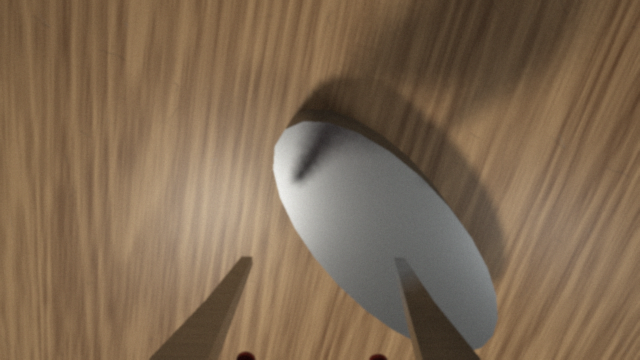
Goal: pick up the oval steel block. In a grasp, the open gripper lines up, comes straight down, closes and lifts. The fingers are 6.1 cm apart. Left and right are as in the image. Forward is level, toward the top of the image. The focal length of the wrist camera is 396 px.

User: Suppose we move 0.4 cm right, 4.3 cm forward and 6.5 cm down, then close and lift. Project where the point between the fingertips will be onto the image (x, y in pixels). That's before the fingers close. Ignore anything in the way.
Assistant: [333, 131]

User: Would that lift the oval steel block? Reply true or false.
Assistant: false

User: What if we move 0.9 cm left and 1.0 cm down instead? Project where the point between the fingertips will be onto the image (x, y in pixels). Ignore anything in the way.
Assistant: [304, 249]

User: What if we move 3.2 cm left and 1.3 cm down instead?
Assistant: [255, 245]
